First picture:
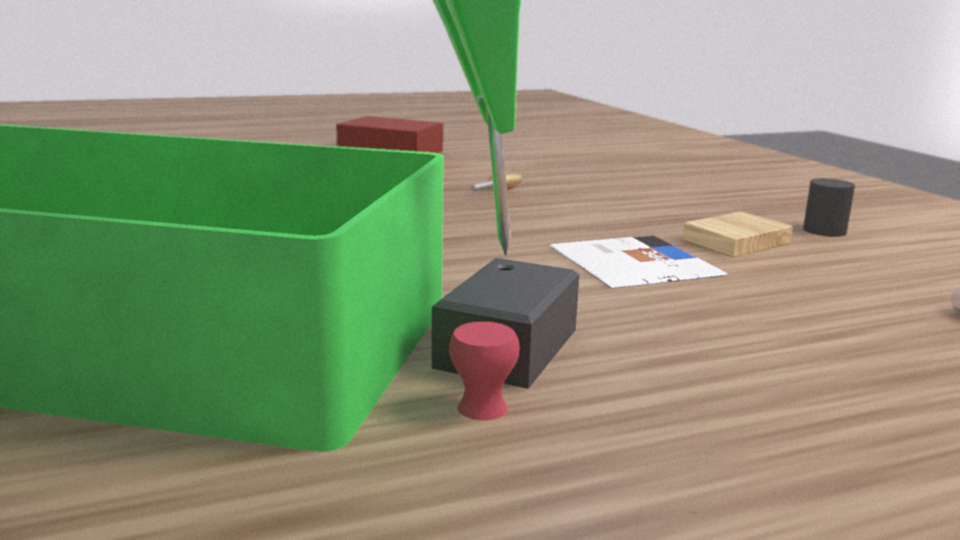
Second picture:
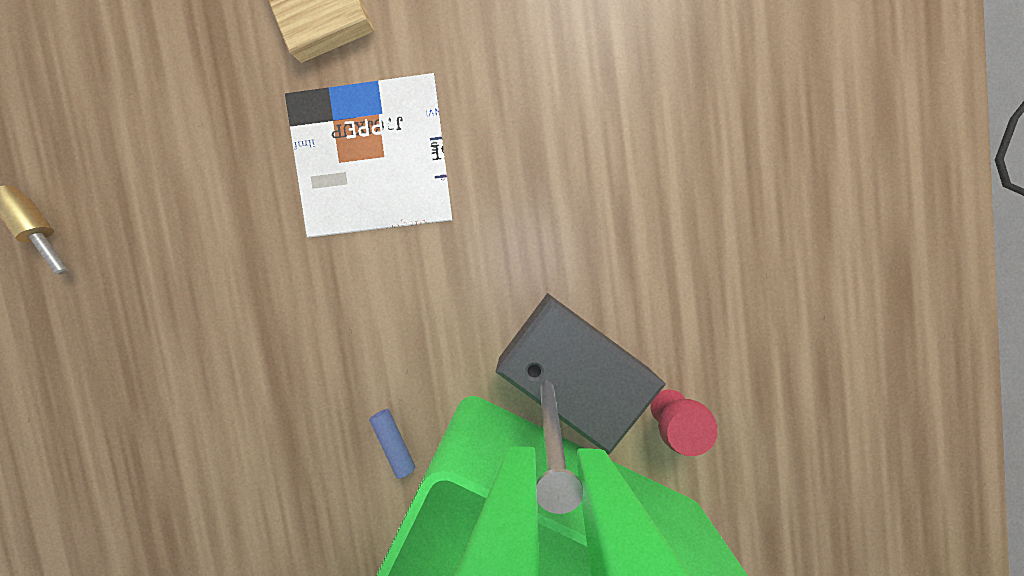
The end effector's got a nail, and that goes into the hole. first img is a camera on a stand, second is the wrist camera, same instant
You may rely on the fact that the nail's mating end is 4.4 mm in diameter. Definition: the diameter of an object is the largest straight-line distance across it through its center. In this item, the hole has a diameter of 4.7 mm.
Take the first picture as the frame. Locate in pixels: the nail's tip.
(505, 255)

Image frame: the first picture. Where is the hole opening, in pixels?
(504, 267)

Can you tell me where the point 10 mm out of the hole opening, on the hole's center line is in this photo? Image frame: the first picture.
(506, 239)

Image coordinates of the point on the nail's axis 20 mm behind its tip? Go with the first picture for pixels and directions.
(500, 197)

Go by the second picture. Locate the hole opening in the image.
(534, 371)

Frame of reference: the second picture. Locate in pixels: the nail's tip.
(546, 379)

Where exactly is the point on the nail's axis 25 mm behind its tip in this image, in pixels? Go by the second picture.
(550, 419)

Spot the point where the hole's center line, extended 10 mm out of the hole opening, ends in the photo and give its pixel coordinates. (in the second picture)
(534, 380)

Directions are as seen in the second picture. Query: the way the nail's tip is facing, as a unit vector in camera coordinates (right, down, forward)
[0.03, -0.20, 0.98]

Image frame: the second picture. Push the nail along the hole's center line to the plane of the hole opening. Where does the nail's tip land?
(545, 374)

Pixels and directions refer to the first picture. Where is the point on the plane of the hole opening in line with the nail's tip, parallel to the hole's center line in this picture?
(505, 271)

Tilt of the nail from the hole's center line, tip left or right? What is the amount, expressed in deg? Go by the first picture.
6.6° right

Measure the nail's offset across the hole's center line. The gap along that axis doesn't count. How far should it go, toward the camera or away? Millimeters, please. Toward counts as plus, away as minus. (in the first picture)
-3.9 mm

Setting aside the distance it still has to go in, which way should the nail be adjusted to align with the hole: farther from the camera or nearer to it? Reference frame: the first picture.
Farther

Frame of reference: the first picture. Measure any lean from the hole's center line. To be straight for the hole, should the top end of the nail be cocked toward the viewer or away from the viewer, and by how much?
Away from the viewer, 2.1°

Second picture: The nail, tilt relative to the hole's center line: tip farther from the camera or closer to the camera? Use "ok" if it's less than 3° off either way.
Closer

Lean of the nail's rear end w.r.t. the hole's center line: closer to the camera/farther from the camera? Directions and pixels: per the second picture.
Farther
